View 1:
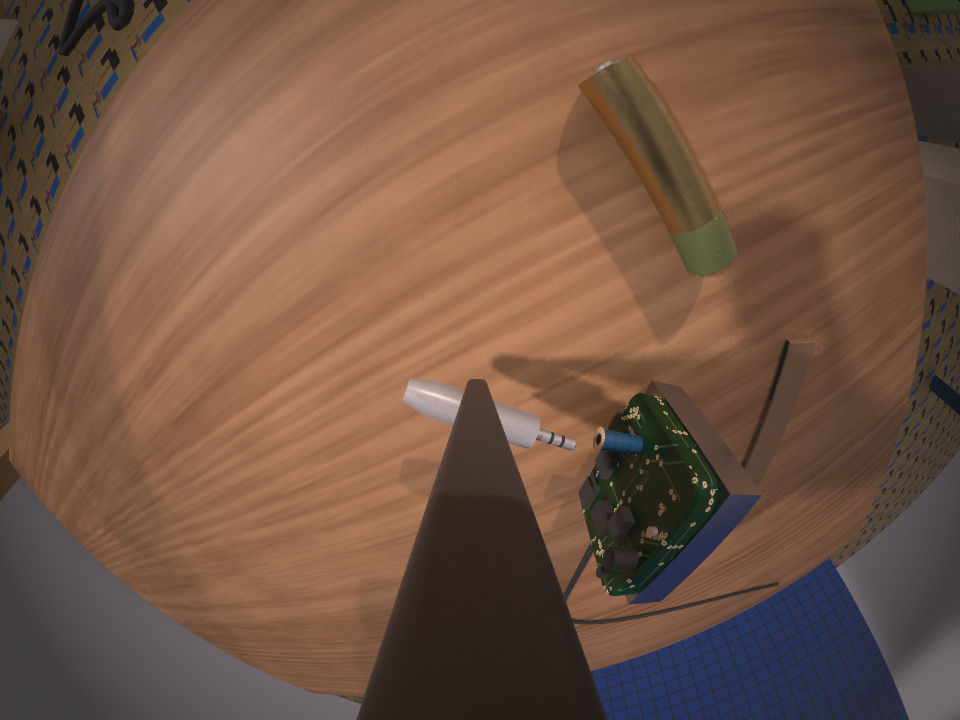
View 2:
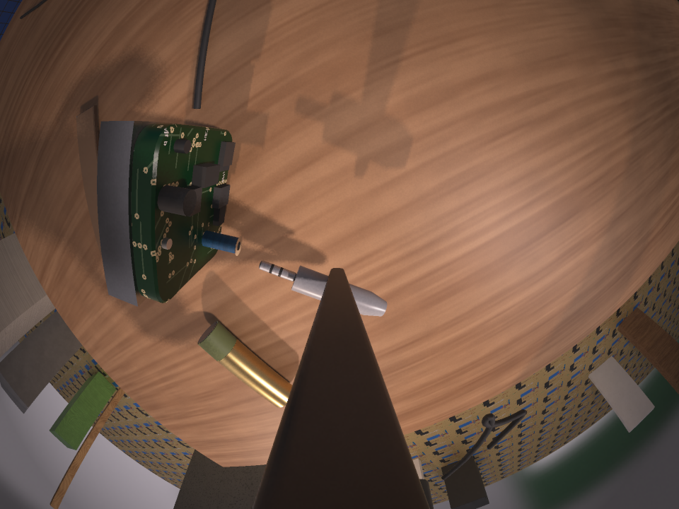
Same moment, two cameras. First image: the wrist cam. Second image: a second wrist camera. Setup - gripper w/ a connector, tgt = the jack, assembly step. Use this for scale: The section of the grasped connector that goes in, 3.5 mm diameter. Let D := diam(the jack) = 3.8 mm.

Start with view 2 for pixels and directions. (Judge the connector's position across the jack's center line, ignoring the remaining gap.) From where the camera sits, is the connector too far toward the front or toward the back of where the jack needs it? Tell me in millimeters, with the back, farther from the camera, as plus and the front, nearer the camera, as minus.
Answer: -6 mm

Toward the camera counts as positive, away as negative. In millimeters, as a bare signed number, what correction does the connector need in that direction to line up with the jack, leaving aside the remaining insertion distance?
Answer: -6

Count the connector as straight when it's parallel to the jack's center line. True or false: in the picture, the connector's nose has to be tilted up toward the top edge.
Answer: False

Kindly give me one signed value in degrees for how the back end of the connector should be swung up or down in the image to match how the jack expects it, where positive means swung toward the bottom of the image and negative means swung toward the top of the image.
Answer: -8°

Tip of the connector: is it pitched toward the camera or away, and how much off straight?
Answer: Toward, 4°

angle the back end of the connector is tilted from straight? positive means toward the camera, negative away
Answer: -4°

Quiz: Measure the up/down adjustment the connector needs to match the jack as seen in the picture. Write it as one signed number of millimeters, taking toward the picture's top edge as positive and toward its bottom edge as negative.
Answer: +5 mm

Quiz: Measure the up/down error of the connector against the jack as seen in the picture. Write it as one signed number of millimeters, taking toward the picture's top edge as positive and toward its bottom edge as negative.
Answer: -5 mm
